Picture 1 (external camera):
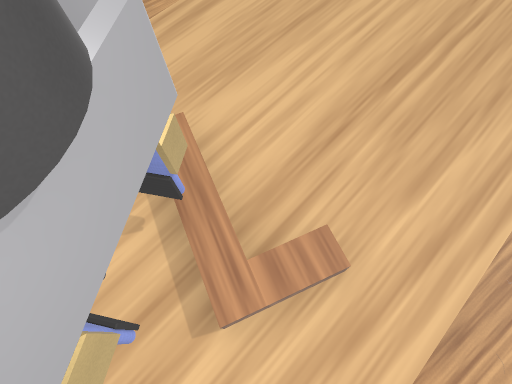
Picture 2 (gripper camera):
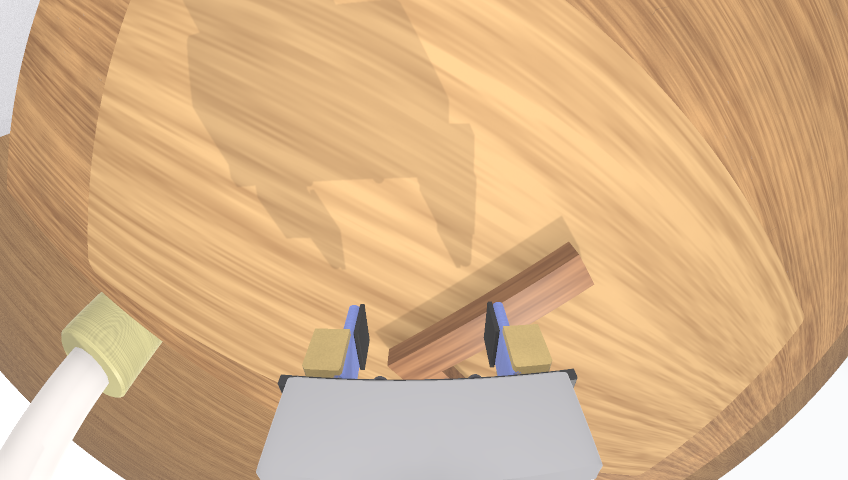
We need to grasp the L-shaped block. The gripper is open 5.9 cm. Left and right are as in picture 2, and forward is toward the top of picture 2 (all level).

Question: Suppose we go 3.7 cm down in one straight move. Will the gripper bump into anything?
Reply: Yes
